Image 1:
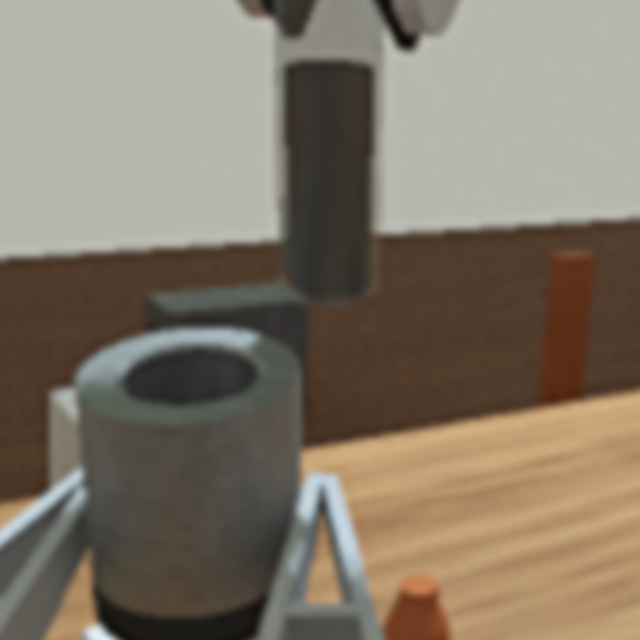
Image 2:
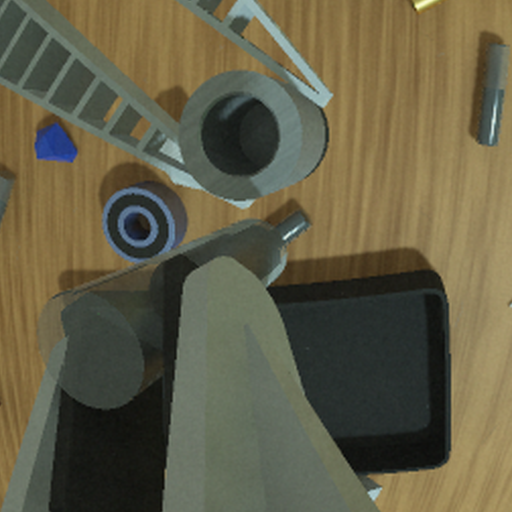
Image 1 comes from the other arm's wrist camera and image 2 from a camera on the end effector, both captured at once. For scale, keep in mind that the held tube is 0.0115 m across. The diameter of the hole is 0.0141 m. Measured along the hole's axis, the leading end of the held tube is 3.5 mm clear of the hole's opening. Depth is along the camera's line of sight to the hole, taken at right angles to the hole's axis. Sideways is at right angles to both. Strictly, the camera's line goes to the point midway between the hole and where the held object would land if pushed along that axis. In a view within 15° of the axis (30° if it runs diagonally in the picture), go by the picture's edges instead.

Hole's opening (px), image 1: [190, 372]
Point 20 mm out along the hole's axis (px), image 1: [181, 187]
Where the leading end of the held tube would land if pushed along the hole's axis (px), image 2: [260, 247]
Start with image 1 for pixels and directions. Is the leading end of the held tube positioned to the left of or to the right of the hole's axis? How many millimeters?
Right, 15.1 mm
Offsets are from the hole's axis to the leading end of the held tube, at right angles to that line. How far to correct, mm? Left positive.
15.1 mm
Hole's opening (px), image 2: [237, 135]
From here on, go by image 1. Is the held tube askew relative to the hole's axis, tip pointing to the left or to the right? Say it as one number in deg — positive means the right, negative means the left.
-0.1
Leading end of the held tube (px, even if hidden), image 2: [254, 251]
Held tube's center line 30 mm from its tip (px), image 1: [329, 31]
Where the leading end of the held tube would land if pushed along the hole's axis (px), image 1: [329, 319]
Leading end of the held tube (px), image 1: [329, 291]
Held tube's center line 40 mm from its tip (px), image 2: [123, 331]
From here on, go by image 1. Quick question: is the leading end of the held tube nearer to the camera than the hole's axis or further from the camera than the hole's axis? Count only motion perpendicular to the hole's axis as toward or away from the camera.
Further
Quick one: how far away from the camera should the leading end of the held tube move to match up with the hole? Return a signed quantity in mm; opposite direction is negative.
-12.4
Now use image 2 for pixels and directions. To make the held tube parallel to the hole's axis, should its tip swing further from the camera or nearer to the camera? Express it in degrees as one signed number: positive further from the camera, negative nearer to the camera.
0.4
